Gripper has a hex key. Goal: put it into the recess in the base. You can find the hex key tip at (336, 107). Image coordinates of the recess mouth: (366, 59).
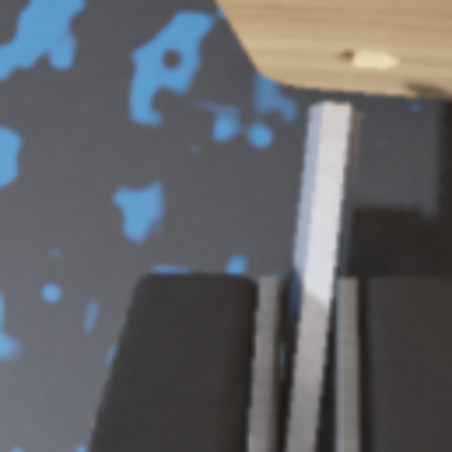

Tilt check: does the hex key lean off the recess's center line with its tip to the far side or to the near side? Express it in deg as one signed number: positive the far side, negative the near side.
+3.0

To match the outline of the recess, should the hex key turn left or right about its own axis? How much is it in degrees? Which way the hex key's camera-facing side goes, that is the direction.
Unclear from this view: probably between 10.0 degrees left and 22.0 degrees right. I'd look again from closer, or from another side.
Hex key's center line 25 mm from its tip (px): (302, 426)
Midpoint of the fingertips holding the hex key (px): (307, 330)
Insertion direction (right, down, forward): [0.10, -0.99, -0.04]
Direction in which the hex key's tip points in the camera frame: [0.11, -0.99, 0.01]

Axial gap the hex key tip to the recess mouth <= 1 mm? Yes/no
No
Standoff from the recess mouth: 4.1 mm
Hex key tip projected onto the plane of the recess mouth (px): (341, 57)
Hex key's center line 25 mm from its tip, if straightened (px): (305, 425)
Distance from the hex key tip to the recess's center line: 1.9 mm
